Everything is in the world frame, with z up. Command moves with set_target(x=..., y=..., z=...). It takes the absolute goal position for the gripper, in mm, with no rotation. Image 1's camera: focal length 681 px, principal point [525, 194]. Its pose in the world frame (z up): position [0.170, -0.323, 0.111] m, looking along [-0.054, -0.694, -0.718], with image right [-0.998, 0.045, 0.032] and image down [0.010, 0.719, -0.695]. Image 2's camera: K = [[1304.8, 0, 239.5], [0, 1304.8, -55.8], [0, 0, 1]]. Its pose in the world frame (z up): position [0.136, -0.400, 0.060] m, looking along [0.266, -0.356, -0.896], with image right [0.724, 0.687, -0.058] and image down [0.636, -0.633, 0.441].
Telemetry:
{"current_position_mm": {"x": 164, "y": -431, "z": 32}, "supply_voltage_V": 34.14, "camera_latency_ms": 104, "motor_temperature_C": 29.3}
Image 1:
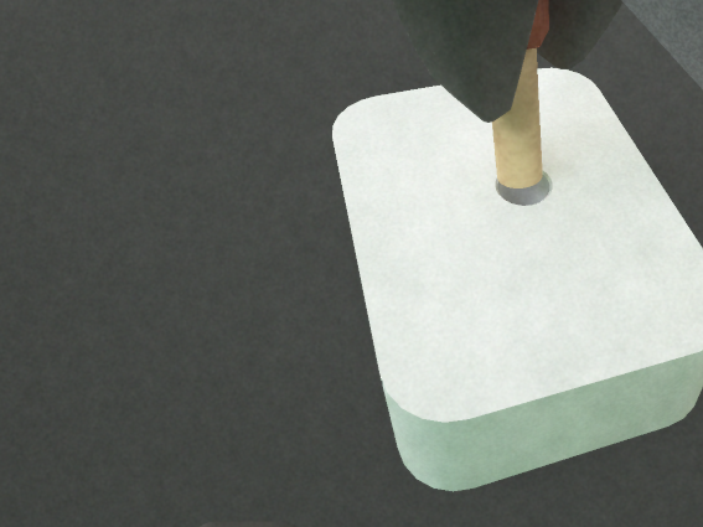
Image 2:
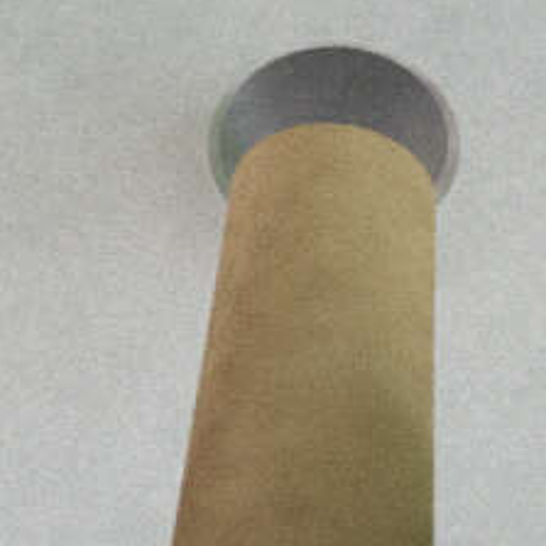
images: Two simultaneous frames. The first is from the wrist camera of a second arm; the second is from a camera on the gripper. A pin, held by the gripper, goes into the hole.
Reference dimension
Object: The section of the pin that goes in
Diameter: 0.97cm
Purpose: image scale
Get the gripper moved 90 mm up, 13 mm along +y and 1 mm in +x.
set_target(x=165, y=-418, z=122)
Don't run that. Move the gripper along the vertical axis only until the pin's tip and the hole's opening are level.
set_target(x=164, y=-431, z=30)
